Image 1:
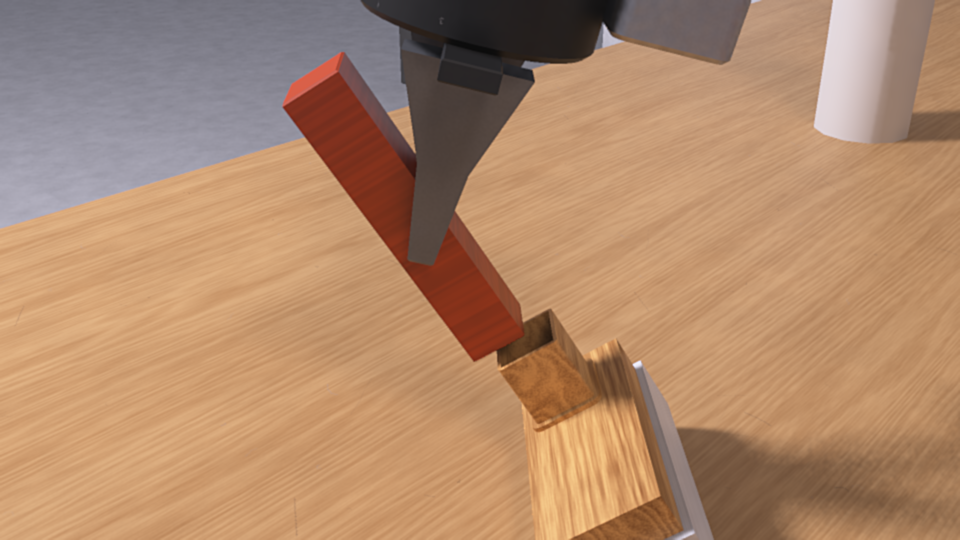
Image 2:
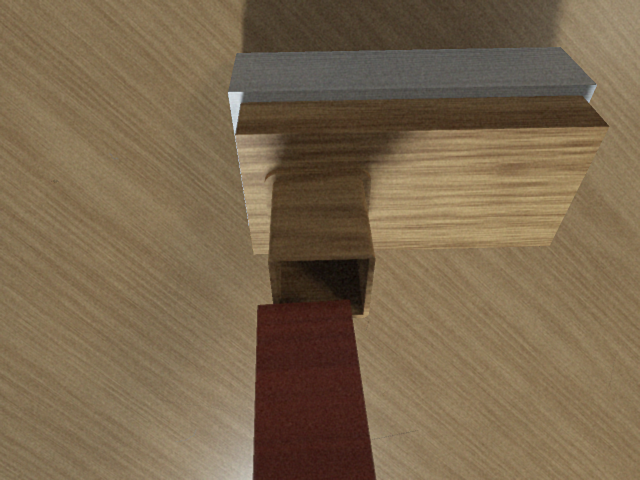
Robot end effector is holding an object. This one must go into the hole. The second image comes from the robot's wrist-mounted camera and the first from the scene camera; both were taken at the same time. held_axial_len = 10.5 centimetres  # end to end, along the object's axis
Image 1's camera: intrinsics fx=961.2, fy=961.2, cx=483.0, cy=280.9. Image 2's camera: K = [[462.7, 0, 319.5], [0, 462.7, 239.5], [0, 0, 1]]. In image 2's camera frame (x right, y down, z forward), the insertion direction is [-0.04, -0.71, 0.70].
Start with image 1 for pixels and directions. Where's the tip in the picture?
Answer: (498, 334)
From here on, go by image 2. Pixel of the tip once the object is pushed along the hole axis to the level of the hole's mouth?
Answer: (304, 311)
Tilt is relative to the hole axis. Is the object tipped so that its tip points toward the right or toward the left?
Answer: Its tip points toward the left.
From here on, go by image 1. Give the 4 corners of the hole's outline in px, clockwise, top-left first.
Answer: (498, 337), (548, 310), (553, 340), (501, 368)
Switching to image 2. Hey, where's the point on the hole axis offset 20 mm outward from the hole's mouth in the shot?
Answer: (325, 371)
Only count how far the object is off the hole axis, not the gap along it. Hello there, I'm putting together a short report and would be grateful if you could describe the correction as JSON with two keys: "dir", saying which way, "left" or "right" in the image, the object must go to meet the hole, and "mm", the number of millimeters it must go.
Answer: {"dir": "right", "mm": 4}
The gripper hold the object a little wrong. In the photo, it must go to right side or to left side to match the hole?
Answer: Right side
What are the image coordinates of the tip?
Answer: (304, 326)
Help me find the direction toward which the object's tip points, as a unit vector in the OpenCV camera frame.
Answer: [-0.07, -0.71, 0.70]
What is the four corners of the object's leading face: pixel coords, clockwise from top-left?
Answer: (260, 304), (346, 299), (343, 345), (267, 350)
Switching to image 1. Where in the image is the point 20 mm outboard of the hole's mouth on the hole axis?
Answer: (494, 294)
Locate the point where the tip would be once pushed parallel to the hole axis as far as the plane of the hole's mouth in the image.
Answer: (504, 343)
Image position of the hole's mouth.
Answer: (525, 338)
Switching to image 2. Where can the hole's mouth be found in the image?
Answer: (321, 289)
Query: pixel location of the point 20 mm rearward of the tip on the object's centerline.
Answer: (309, 411)
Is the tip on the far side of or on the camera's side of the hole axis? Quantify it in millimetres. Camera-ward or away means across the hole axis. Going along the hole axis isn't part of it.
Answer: 8 mm to the far side
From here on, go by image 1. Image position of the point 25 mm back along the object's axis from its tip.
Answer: (459, 279)
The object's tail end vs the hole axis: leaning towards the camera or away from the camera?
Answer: Towards
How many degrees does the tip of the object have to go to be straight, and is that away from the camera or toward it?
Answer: 2°, toward the camera
